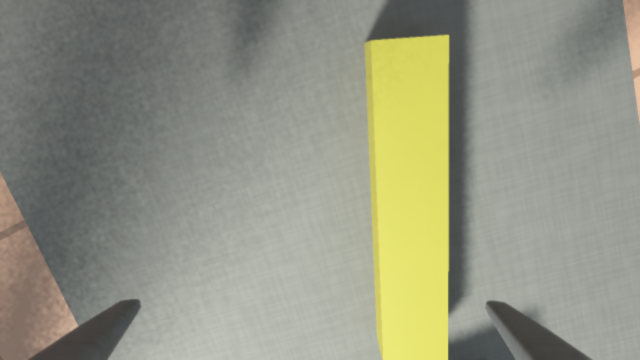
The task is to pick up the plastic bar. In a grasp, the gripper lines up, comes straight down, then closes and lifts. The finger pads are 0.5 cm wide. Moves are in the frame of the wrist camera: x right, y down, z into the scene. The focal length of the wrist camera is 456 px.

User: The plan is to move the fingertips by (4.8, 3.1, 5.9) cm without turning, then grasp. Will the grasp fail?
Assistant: No.

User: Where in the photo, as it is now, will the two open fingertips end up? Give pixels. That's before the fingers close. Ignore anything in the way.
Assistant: (305, 337) and (546, 338)

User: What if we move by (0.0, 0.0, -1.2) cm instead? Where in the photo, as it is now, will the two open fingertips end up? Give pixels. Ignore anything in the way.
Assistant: (123, 316) and (501, 317)

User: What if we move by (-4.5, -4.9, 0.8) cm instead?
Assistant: (10, 147) and (337, 149)
